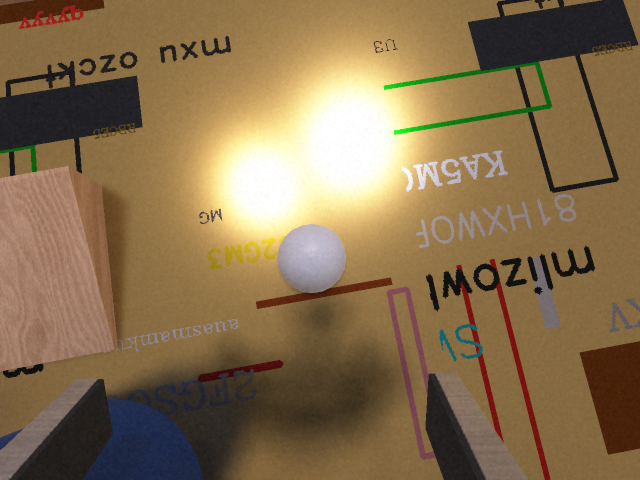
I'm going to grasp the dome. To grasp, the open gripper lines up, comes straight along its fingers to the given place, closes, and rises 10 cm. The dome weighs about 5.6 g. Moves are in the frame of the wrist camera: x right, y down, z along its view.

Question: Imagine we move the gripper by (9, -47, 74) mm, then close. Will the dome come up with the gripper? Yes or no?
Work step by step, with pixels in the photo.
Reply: Open fingertips: (214, 235) and (403, 232)
Their height above the table: 12 mm
Way in: clear.
The fingers overlap it by 9 mm from their tips.
They meet a corner or a slope.
That's too steep for friction to hold.
Answer: No

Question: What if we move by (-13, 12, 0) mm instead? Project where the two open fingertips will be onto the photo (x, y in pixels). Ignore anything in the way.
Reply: (62, 451) and (380, 446)

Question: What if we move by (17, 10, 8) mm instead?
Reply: (180, 430) and (476, 425)

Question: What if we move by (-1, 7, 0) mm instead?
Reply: (104, 432) and (421, 426)

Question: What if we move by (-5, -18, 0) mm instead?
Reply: (89, 341) and (406, 336)

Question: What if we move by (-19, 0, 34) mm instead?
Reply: (107, 366) and (348, 362)

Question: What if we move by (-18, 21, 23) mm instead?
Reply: (92, 442) and (354, 437)
